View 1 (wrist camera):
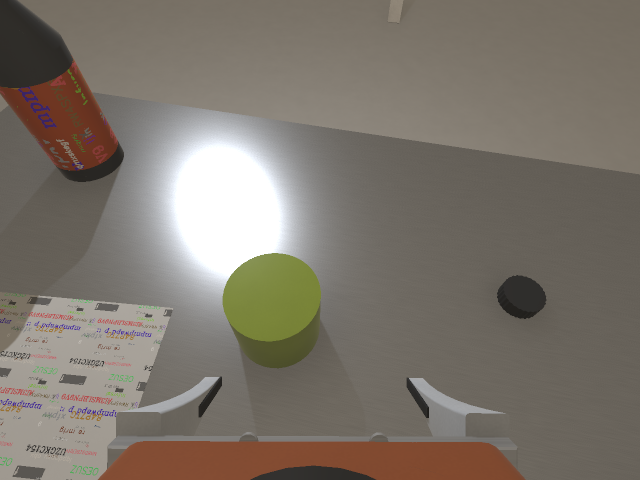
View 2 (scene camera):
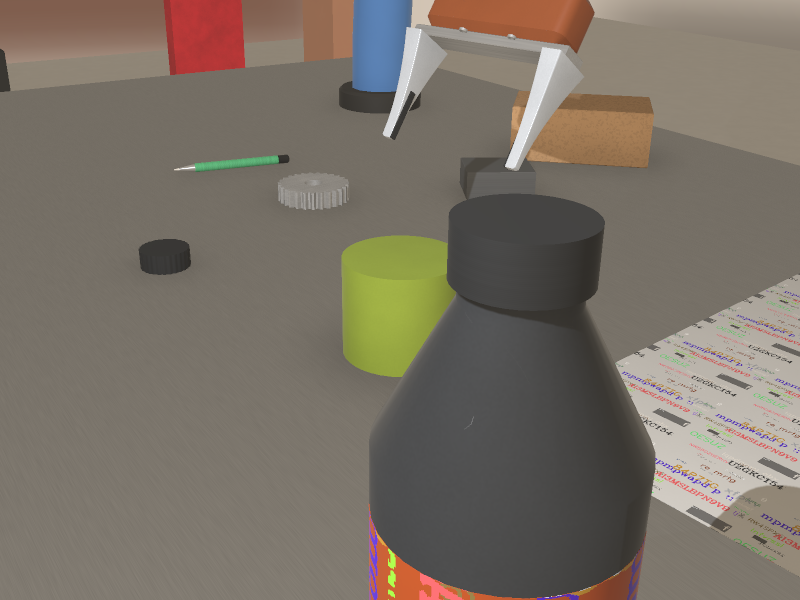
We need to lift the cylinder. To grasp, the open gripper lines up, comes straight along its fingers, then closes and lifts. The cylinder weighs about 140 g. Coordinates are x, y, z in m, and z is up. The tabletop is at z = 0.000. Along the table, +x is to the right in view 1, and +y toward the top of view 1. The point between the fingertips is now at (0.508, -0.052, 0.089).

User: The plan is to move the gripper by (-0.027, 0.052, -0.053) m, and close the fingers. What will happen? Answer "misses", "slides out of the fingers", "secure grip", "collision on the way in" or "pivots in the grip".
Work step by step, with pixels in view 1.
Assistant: Open fingertips: (209, 318) and (336, 319)
Their height above the table: 0.036 m
Way in: clear.
The fingers overlap it by 0.021 m from their tips.
Width at the pads: 0.058 m
Once gripped, the pads press on it about 20° from head-on.
Weight: about 140 g
Center of mass: (275, 311)
The pads can hold that.
Answer: secure grip

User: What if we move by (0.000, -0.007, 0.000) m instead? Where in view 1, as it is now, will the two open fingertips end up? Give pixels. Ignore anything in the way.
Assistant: (219, 398) and (408, 399)

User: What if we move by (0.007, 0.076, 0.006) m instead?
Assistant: (254, 234) and (402, 236)

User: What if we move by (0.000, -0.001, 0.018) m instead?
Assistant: (212, 372) and (415, 373)

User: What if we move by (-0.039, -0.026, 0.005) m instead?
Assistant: (109, 445) and (319, 446)
